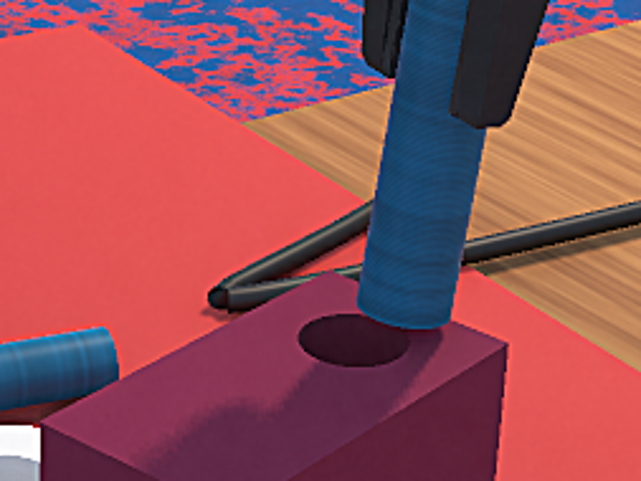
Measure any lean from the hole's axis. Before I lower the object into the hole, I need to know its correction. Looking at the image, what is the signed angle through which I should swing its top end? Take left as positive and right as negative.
6°

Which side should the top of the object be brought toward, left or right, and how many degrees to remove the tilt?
Left, 6°

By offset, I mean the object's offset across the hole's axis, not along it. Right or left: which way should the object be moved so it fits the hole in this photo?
left

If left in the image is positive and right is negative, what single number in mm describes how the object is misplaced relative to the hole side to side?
-7.4 mm

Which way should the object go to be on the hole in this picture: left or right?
left

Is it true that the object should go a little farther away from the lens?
No

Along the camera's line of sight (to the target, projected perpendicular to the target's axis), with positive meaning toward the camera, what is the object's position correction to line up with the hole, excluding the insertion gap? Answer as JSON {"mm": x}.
{"mm": 5.4}

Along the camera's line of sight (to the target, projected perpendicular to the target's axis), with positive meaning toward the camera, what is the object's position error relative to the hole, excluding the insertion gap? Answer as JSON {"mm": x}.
{"mm": -5.4}

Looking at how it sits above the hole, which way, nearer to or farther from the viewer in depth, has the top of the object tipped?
Away from the viewer

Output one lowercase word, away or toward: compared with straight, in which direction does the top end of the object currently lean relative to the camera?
away
